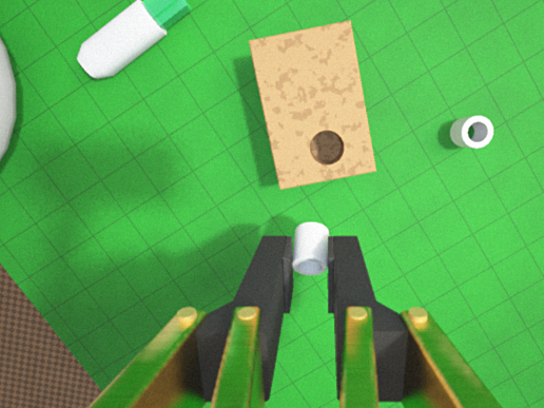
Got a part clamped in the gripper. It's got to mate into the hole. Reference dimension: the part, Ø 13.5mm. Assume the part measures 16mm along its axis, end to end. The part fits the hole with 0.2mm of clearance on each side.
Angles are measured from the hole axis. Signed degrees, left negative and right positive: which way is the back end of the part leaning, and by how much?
-2.5°
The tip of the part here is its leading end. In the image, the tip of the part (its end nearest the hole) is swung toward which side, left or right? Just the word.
right
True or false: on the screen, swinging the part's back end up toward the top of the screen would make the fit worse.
False
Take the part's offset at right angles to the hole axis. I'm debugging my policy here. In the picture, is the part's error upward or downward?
Downward
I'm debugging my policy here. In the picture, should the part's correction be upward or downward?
Upward
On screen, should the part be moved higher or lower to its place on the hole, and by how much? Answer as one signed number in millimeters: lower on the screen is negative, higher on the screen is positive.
+33.6 mm
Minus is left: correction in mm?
6.1 mm
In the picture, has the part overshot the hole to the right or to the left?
It has overshot to the left.
